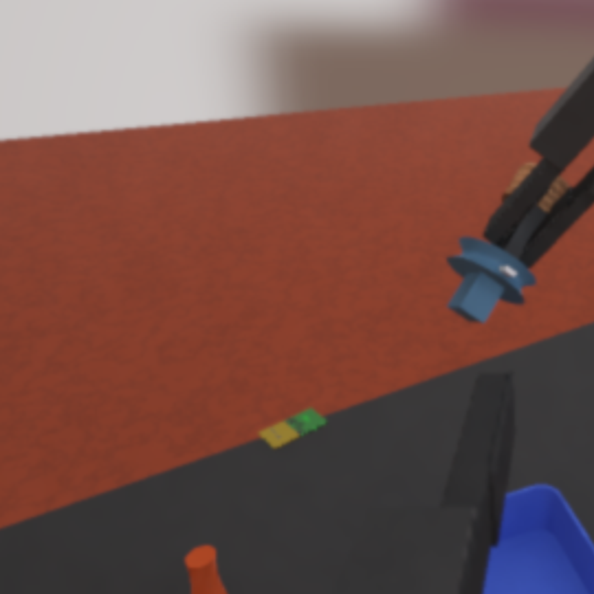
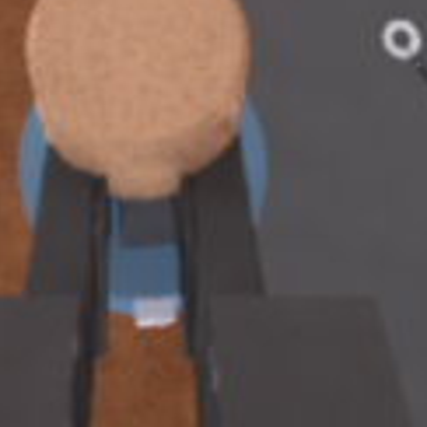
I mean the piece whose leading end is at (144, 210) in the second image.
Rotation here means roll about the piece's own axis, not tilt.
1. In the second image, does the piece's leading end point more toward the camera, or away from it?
Away
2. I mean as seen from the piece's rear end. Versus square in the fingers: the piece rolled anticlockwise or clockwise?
Anticlockwise
